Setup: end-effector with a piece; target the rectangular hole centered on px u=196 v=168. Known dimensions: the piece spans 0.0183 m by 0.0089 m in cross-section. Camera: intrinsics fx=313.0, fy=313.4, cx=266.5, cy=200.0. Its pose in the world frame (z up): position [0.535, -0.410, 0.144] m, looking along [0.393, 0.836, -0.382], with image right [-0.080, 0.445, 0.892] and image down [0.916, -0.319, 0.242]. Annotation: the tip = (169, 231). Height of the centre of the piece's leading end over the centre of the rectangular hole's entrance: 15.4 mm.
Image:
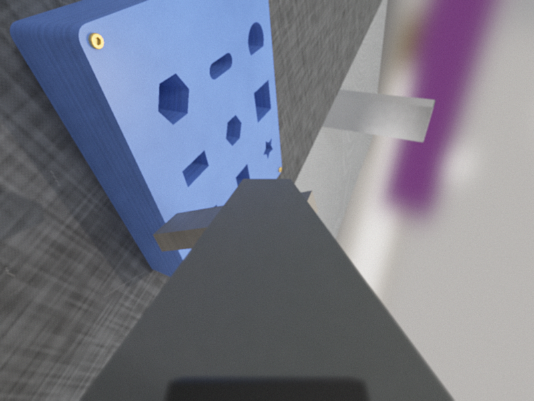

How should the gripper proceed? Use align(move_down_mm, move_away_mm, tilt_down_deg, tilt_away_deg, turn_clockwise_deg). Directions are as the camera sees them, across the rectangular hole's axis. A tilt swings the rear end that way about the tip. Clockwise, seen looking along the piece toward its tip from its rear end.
align(-33.9, 25.7, 22, 6, -14)
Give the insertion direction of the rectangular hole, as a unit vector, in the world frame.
[0.00, 0.00, -1.00]
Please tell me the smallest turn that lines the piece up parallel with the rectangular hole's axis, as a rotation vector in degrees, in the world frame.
[6, 22, 0]
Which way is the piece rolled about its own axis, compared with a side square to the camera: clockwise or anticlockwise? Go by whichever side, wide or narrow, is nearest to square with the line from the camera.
anticlockwise
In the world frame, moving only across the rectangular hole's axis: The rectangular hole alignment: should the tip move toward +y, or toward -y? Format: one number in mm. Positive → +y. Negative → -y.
39.0
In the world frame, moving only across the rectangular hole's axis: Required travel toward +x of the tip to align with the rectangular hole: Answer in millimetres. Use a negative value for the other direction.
-17.1
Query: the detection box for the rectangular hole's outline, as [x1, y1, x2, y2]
[182, 149, 208, 187]
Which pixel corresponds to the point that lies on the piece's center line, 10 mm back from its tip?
(186, 229)
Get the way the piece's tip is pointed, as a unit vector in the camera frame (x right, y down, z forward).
[-0.90, 0.15, 0.42]
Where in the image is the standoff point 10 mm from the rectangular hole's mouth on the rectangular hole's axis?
(211, 172)
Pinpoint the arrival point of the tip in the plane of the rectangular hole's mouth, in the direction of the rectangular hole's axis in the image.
(144, 222)
